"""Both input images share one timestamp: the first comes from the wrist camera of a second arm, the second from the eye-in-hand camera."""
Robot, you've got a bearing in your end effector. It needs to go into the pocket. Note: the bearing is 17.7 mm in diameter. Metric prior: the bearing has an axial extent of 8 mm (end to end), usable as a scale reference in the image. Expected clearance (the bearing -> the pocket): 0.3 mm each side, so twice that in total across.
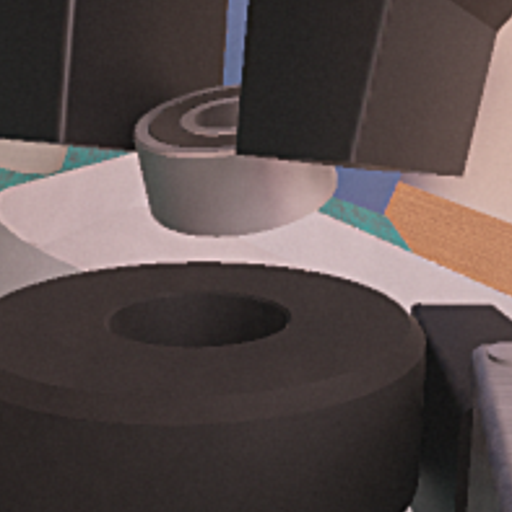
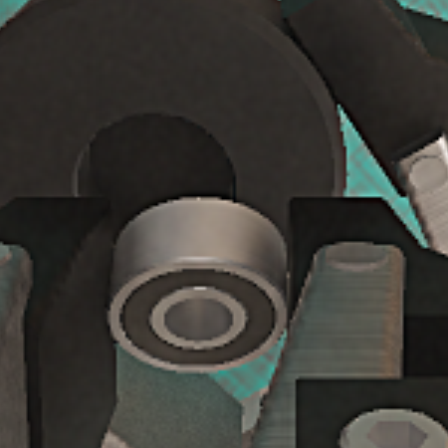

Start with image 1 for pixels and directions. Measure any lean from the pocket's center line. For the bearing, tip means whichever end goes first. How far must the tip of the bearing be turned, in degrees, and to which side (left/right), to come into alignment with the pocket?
10 degrees, left
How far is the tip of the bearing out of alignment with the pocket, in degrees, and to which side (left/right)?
10 degrees, right
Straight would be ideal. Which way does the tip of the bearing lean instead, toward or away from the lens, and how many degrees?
Away from the lens, 17°
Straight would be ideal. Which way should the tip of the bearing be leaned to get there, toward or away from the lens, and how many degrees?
Toward the lens, 17°
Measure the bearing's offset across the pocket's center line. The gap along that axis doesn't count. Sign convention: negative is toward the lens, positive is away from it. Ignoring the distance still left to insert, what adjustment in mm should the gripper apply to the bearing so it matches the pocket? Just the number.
5.0
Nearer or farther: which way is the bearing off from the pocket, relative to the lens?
Nearer
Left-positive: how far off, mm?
-4.3 mm
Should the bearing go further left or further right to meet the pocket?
left
